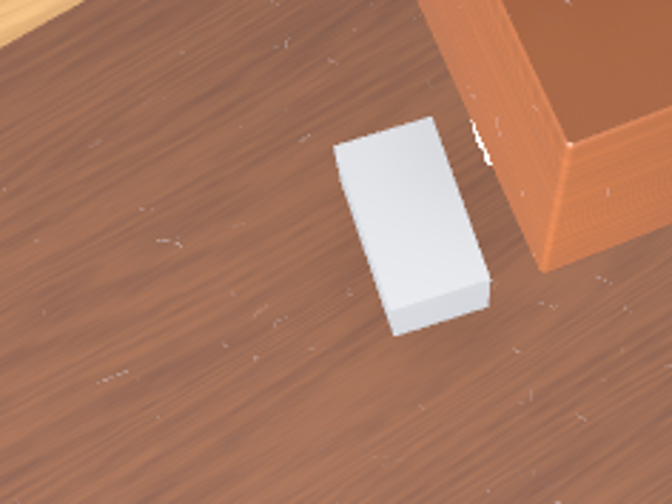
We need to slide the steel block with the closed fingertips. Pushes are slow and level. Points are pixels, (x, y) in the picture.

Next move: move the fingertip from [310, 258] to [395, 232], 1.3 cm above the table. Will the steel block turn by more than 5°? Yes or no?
No
